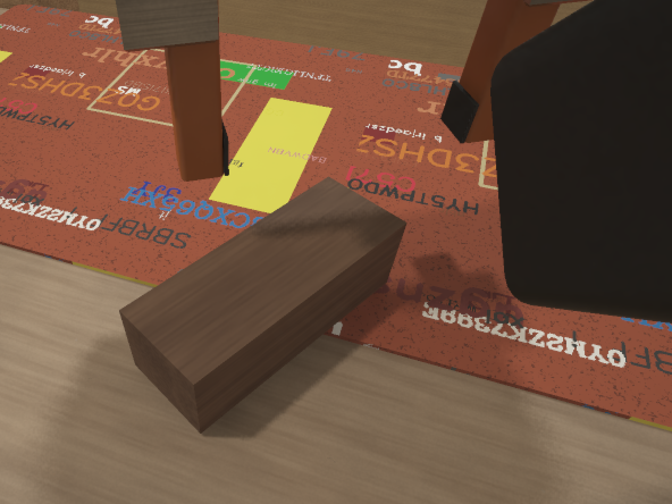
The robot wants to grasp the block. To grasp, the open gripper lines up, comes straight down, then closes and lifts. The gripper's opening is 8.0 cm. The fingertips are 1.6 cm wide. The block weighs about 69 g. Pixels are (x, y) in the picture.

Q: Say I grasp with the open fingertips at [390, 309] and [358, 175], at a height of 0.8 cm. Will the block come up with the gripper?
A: No
